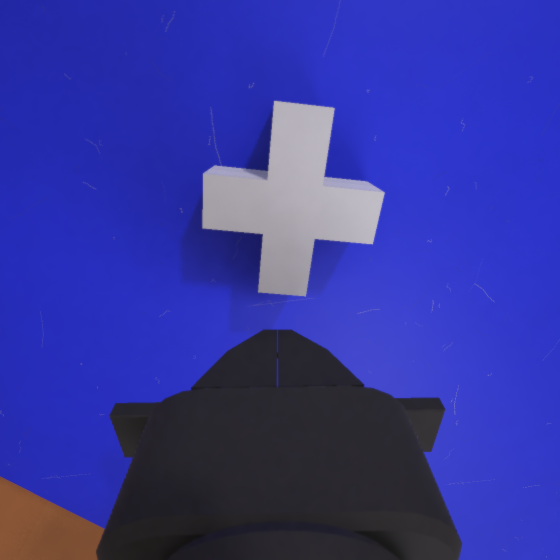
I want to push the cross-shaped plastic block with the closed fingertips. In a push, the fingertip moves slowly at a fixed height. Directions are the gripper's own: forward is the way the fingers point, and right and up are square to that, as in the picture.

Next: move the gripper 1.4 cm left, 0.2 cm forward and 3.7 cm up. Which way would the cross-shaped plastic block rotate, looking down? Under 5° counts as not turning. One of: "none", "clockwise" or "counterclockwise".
clockwise

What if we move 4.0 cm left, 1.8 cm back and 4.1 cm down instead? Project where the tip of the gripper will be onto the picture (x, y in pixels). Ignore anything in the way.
(197, 423)

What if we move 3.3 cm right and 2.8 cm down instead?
(339, 375)

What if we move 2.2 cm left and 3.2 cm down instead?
(237, 383)

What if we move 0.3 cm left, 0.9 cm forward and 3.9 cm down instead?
(273, 379)

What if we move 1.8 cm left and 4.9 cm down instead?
(245, 405)
